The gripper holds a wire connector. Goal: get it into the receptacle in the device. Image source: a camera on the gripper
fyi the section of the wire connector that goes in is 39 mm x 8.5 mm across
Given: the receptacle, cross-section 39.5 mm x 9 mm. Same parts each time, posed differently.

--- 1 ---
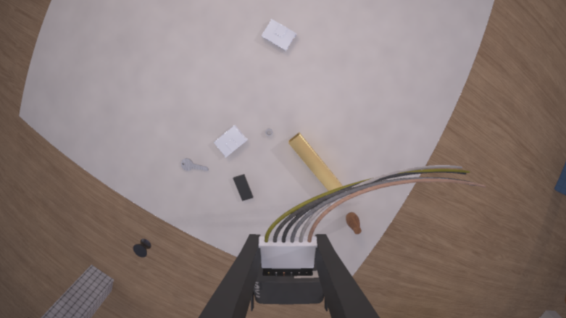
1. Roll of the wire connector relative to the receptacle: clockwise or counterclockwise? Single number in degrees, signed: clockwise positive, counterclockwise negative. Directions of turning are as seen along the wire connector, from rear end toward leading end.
0
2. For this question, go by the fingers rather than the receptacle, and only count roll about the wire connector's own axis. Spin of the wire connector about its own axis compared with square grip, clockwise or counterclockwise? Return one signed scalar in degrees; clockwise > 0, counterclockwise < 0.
0
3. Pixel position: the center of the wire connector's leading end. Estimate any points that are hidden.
(287, 264)

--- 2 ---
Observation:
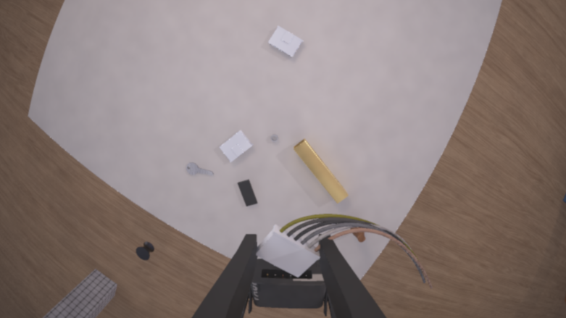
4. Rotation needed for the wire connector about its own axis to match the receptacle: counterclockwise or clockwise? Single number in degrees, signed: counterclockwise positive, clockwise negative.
4
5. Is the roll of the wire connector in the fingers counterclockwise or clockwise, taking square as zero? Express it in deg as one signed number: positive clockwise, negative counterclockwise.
5
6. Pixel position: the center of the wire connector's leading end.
(277, 263)

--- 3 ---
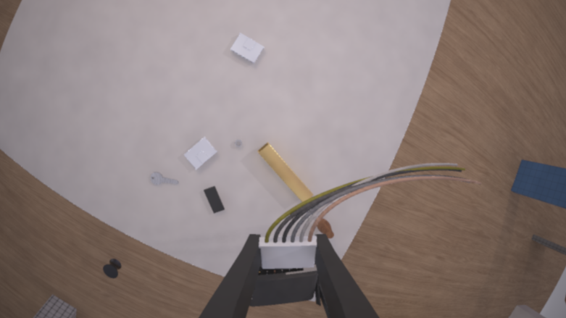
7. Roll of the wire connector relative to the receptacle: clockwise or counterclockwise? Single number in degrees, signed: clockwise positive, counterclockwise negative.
8
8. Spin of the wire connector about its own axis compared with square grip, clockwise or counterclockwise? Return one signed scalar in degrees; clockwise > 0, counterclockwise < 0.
-2
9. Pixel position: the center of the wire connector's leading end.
(288, 264)

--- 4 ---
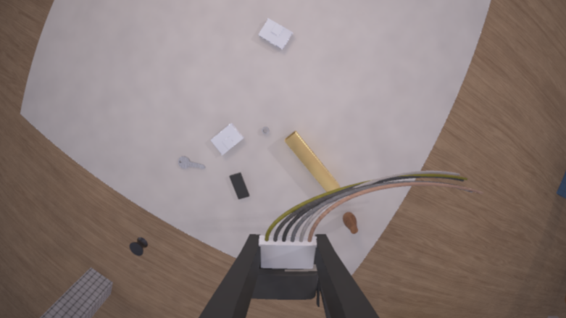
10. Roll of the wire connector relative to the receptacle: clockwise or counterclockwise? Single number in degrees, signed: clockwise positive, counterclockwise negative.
-1
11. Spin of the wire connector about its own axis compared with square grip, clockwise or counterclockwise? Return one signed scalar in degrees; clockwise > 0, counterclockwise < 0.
0
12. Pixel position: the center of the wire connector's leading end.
(286, 264)

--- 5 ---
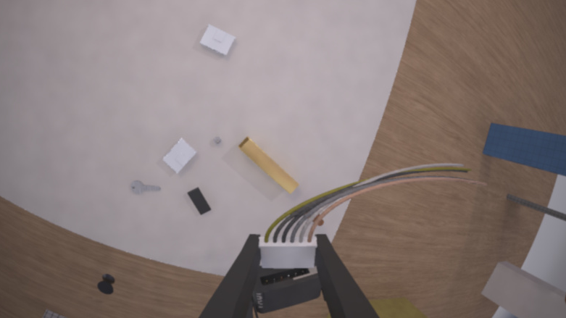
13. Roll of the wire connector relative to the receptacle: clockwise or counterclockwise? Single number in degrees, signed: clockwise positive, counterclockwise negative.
19
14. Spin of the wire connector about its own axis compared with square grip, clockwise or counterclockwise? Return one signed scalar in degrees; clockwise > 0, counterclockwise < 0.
0
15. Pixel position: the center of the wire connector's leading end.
(288, 264)

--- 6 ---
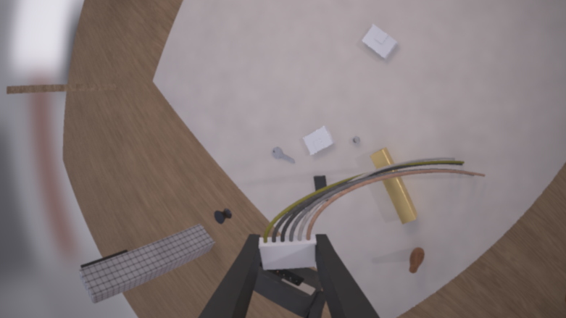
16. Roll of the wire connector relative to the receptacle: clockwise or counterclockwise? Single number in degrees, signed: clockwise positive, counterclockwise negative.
-36
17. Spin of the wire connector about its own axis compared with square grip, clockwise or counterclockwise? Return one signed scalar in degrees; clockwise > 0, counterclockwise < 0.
-2
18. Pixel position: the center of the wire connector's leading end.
(289, 264)

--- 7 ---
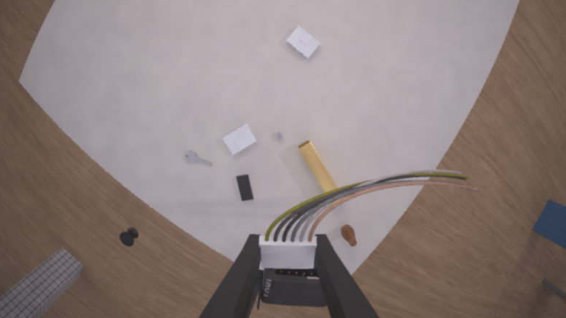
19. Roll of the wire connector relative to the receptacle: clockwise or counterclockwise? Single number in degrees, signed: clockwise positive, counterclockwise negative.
0
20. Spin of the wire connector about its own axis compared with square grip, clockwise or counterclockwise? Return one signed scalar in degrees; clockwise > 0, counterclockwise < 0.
1
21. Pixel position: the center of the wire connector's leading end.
(287, 264)

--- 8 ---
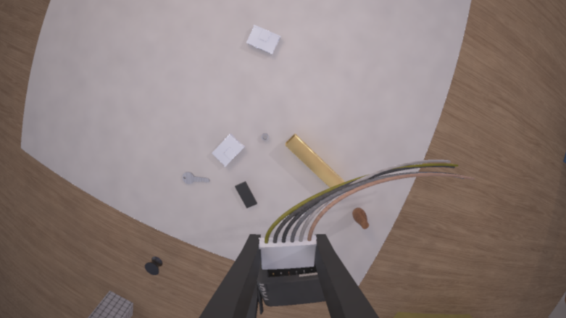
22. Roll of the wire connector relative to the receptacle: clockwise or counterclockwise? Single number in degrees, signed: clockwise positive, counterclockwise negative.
-2
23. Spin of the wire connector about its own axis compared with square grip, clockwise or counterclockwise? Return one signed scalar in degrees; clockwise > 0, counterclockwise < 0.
-4
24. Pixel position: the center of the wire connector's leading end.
(287, 264)
